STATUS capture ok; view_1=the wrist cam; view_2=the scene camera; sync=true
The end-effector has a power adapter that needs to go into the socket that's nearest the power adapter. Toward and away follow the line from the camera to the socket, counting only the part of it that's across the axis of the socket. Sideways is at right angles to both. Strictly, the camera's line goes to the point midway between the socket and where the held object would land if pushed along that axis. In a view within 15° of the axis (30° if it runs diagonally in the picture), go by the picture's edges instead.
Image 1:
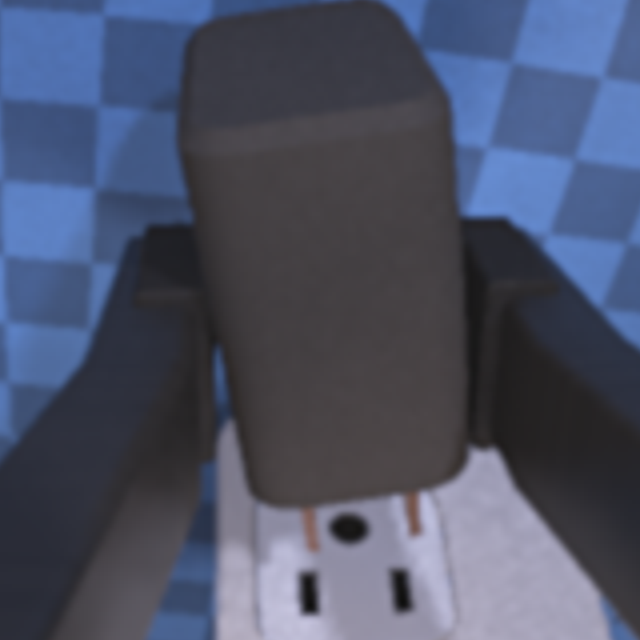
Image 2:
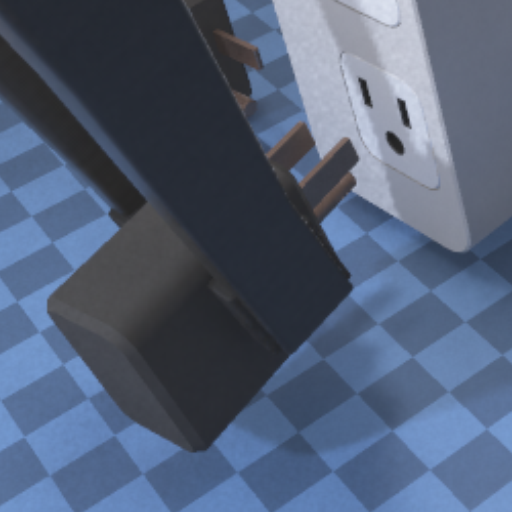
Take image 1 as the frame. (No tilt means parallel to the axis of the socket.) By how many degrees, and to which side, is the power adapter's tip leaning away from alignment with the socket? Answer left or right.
9.2 degrees, right

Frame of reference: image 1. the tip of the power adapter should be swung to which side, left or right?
left

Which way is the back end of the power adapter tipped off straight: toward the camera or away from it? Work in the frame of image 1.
The back end is tipped away from the camera.
